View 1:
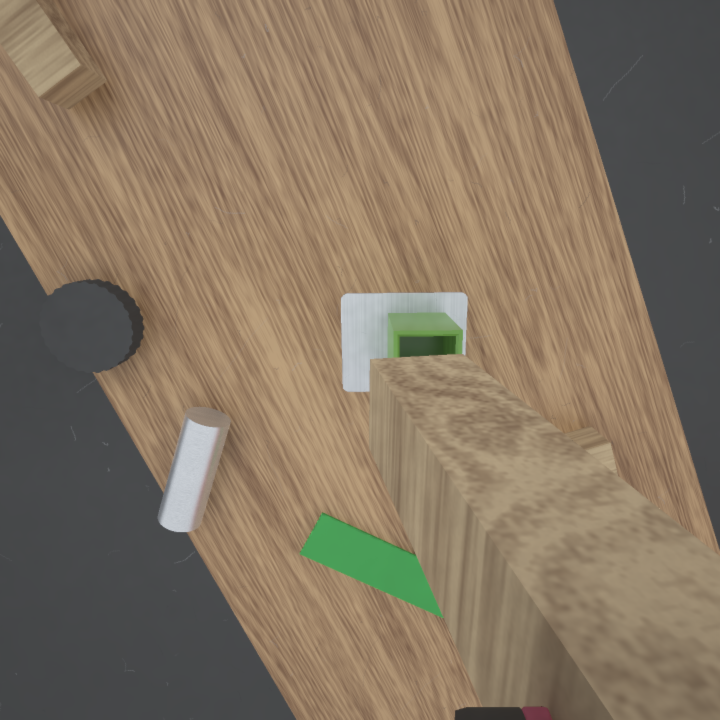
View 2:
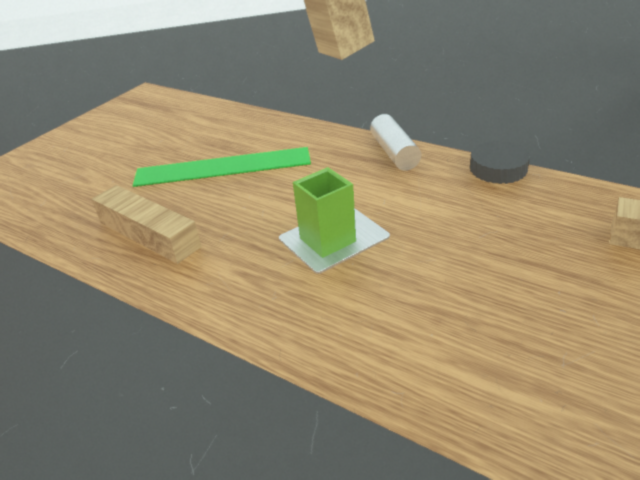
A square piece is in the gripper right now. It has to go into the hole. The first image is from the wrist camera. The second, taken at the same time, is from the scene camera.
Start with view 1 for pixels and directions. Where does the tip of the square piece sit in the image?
(415, 401)

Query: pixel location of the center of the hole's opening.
(427, 364)

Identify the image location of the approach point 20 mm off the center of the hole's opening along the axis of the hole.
(434, 377)

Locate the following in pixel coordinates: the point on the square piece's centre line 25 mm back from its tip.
(452, 450)

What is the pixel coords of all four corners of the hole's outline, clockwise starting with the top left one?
(399, 337), (456, 336), (454, 390), (399, 391)

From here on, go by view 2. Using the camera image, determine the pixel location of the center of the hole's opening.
(322, 182)

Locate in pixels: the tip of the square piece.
(346, 46)

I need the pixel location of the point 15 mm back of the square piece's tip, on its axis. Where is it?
(339, 20)

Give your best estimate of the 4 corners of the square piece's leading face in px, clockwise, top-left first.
(318, 52), (350, 34), (374, 40), (341, 59)

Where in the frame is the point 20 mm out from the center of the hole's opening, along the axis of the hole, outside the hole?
(320, 155)

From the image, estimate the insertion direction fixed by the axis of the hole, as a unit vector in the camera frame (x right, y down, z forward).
[0.08, 0.79, 0.61]

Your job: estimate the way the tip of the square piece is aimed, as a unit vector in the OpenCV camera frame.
[0.28, 0.73, 0.62]

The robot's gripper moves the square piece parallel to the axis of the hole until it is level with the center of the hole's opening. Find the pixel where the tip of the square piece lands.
(353, 183)

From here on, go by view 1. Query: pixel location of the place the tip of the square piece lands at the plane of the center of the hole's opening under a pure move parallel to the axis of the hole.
(393, 330)

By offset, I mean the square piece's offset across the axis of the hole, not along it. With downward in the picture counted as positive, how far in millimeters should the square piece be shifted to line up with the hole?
+14.0 mm

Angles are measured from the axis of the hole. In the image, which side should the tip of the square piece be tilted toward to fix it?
Right

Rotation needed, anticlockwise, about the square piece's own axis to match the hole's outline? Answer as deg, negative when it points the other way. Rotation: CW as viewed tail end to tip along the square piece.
1

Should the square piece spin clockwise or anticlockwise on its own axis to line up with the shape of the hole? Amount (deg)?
Anticlockwise, 1°

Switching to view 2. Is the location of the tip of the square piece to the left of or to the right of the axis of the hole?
Right

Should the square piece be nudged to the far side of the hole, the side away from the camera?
Yes
